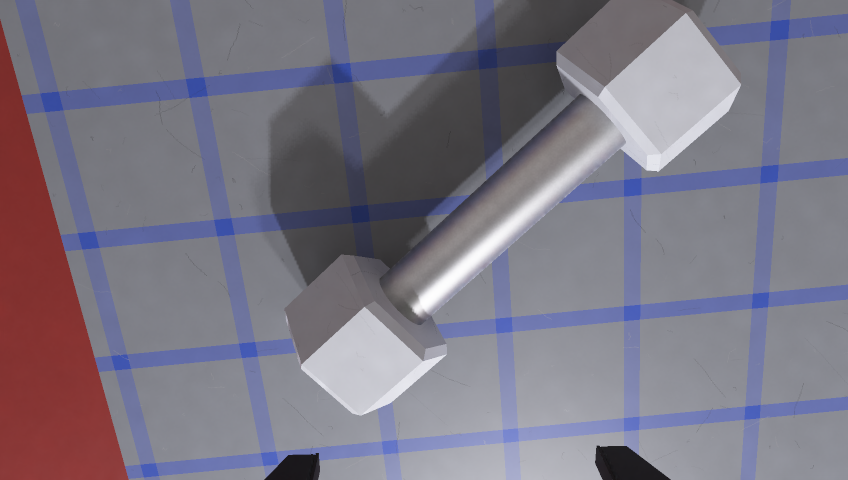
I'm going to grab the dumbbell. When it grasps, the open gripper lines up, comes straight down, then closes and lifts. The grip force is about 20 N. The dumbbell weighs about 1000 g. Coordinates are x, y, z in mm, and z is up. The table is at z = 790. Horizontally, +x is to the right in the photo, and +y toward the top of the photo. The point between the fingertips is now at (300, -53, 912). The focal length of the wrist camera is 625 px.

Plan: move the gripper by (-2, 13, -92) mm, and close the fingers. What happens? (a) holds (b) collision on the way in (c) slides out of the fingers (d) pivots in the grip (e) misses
b
